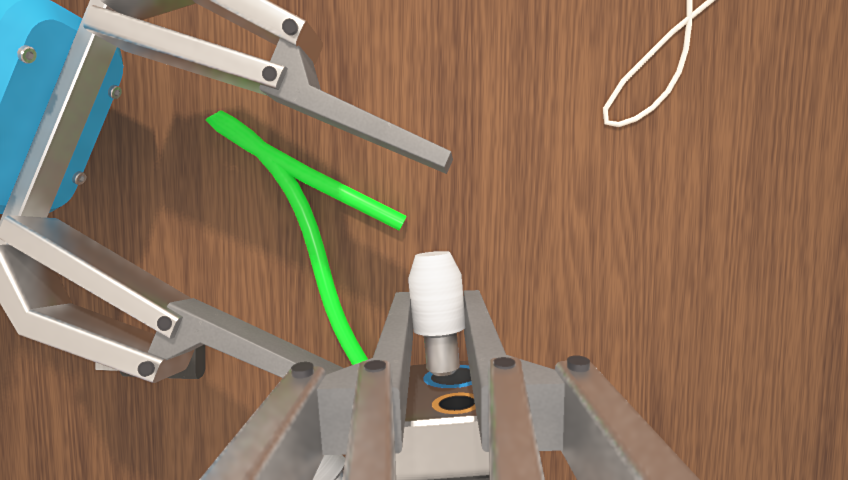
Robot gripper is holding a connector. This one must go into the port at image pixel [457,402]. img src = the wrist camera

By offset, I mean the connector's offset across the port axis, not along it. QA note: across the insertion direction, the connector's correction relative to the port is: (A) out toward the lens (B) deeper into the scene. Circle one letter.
A

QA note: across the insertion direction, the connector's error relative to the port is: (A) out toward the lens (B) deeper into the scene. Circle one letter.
B

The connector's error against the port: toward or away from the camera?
Away

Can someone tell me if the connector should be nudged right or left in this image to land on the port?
It should be nudged right.
